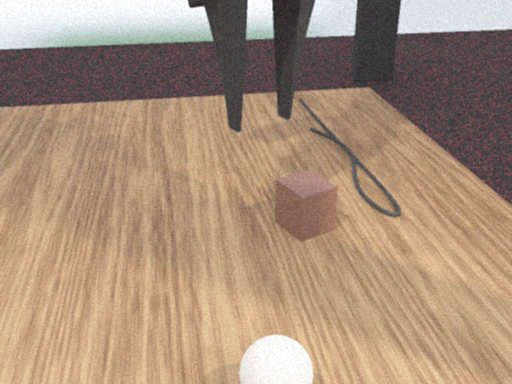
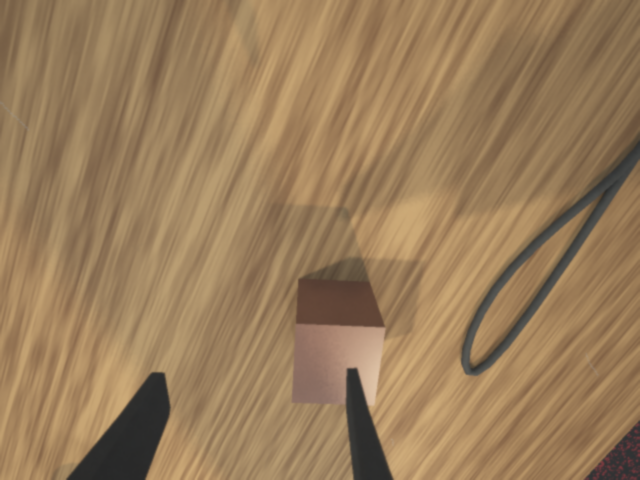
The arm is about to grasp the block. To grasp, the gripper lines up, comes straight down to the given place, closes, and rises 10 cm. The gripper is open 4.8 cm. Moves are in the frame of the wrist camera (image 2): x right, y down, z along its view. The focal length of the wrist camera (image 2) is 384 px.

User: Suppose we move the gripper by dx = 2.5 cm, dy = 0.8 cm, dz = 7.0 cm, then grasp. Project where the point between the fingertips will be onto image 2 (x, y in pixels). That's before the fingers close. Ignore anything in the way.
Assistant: [338, 346]

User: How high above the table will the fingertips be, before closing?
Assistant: 3.0 cm

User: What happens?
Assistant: It's held firmly, and lifts cleanly.

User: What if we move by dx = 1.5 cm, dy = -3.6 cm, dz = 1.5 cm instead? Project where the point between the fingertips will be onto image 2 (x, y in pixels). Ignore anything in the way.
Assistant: [313, 253]

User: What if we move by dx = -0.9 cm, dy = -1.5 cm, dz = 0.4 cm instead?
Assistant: [228, 329]

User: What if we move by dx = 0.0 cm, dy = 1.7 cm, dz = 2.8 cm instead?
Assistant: [270, 407]
